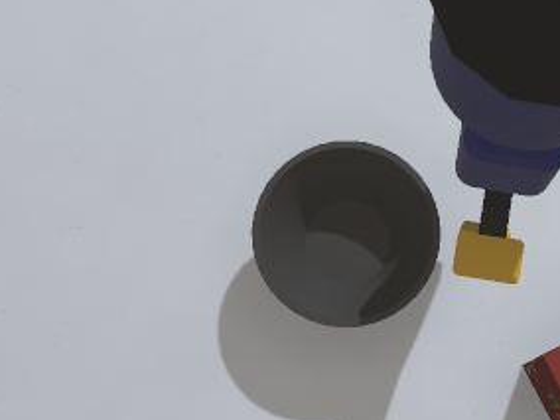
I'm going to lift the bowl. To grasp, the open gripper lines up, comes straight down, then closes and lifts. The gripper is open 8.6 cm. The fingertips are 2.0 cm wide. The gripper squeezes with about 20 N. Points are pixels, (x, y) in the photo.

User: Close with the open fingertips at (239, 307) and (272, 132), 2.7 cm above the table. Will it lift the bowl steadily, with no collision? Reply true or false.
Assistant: false
